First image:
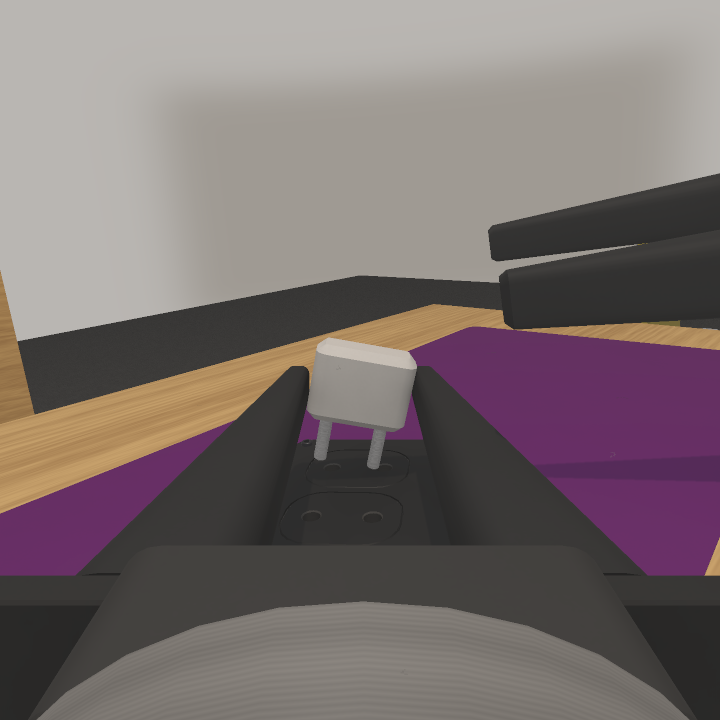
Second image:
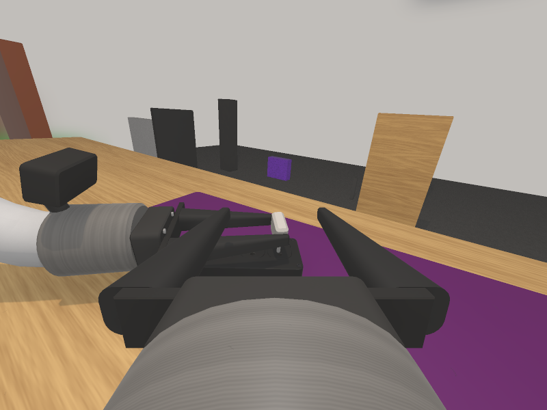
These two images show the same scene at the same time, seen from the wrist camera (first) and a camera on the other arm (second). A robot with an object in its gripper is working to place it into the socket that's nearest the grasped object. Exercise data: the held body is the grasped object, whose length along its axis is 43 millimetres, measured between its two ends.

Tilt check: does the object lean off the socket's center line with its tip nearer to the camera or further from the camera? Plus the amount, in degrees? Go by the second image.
further, 14.1 degrees
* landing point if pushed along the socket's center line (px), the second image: (276, 248)
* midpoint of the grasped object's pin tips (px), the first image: (346, 462)
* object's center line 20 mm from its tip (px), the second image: (278, 234)
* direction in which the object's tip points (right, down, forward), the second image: [-0.08, 0.80, 0.60]
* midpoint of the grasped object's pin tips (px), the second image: (276, 245)
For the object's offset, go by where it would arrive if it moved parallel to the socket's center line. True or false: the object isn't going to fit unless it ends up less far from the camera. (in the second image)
True
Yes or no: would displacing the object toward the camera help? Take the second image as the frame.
Yes
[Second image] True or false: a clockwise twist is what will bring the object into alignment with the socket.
True
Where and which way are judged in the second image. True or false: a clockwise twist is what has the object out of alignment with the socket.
False
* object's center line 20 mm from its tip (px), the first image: (356, 411)
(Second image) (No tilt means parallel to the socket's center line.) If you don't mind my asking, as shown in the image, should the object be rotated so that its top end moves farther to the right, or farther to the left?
Its top end should move 2.0° farther to the left.
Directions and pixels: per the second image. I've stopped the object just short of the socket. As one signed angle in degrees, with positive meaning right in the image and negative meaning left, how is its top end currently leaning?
2.0°
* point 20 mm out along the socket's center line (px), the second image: (280, 235)
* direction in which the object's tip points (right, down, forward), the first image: [-0.18, 0.94, 0.29]
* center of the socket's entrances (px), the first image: (357, 467)
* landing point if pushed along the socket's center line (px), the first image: (346, 471)
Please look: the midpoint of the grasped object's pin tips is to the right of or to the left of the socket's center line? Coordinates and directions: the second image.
left
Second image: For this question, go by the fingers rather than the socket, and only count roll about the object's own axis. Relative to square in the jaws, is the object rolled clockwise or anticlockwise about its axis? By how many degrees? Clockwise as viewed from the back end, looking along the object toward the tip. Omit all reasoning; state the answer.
clockwise, 0.2 degrees
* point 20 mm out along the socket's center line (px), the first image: (354, 415)
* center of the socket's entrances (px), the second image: (279, 249)
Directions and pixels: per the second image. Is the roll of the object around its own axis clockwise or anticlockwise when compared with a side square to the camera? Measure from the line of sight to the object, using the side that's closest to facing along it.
anticlockwise
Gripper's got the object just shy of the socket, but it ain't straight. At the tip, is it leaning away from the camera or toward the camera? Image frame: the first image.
Away
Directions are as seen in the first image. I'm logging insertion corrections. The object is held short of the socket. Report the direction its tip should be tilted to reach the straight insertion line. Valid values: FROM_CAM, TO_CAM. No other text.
TO_CAM
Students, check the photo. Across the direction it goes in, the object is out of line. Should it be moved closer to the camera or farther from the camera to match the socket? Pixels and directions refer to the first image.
Farther
